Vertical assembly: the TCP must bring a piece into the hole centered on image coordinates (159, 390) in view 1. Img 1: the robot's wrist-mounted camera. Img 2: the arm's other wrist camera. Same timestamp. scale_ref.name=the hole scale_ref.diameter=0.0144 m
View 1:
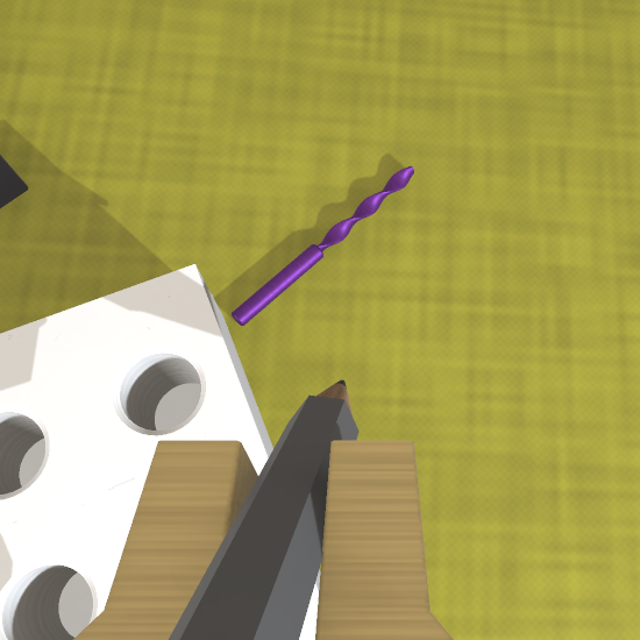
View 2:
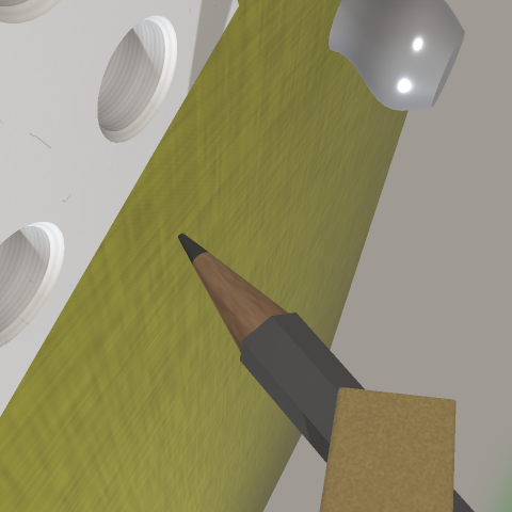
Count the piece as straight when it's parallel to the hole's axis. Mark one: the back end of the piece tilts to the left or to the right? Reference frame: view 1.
left
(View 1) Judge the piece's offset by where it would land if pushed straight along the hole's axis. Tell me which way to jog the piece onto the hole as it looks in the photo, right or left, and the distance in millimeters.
Left, 32.8 millimeters
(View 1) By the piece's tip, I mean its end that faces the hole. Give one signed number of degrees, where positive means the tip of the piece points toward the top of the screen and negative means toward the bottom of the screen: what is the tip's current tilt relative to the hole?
29
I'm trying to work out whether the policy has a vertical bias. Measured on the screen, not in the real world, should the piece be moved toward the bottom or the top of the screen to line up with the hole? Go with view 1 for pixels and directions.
Bottom
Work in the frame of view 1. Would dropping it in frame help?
Yes
